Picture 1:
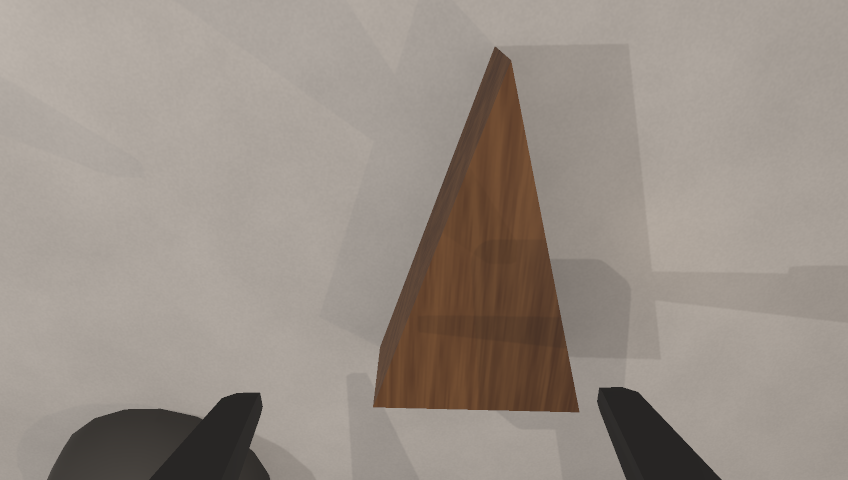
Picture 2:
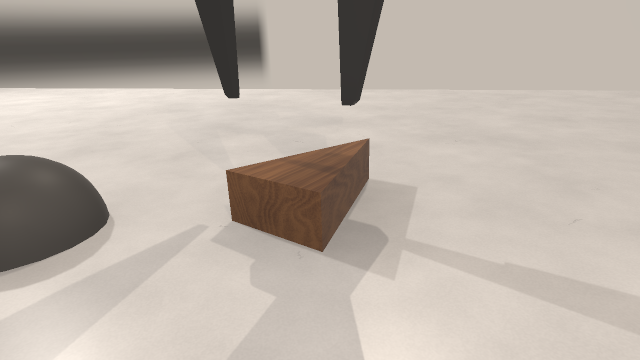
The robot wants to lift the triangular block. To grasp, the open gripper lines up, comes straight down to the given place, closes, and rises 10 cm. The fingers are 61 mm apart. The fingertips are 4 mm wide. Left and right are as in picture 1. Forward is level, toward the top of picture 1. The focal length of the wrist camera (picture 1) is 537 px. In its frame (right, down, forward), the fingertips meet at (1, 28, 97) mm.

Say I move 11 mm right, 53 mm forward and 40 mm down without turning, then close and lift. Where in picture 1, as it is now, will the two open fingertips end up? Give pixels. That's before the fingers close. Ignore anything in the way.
(334, 62) and (632, 57)

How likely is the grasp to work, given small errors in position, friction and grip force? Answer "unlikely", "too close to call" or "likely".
likely

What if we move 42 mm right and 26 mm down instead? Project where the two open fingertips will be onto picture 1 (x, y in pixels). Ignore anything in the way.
(479, 318) and (750, 314)

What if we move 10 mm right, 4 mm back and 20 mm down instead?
(335, 352) and (615, 348)

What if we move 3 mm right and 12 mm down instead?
(294, 357) and (596, 352)

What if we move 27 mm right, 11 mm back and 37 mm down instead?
(414, 330) and (656, 326)

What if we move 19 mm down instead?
(286, 336) and (571, 331)

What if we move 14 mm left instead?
(185, 399) and (522, 394)
